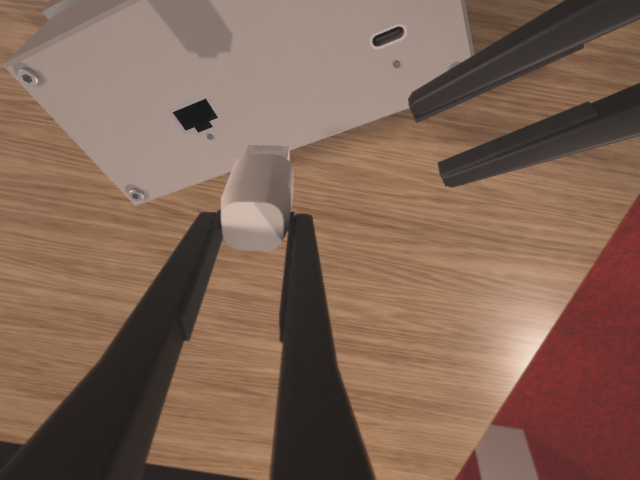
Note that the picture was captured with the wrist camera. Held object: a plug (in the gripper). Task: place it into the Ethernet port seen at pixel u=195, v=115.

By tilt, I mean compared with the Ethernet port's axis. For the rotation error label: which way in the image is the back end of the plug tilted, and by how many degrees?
Left, 4°

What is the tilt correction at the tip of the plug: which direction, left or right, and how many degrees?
Left, 4°

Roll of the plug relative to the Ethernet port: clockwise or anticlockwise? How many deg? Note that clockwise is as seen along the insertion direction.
clockwise, 24°

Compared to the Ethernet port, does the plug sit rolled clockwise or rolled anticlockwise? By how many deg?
clockwise, 24°

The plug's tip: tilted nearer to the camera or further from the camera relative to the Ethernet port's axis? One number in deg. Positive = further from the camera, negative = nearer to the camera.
12

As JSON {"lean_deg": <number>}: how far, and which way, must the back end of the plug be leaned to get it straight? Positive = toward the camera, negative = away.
{"lean_deg": -12}

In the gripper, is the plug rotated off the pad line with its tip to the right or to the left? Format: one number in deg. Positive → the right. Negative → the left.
0

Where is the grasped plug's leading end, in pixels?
[269, 156]

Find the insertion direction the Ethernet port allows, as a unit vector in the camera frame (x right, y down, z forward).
[0.00, -0.72, 0.70]

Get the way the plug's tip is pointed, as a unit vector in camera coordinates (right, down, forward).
[0.00, -0.55, 0.84]

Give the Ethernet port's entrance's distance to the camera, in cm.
15.5 cm

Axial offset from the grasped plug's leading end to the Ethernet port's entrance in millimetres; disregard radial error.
19.9 mm

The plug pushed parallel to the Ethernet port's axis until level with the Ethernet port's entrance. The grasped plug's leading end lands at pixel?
[273, 119]
